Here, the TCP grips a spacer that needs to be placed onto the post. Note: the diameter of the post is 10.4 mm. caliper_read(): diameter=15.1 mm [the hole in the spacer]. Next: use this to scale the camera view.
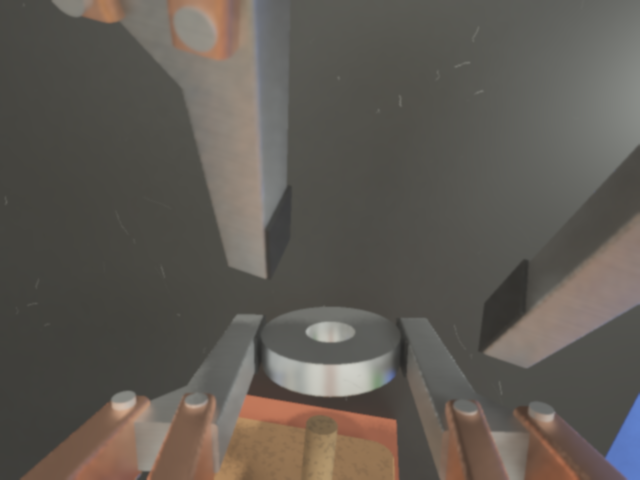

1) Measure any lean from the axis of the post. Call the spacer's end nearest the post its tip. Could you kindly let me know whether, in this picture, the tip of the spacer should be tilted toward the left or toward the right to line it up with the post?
The tip should be tilted toward the left.
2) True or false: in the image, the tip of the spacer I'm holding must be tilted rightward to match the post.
False
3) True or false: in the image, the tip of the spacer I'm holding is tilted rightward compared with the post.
True
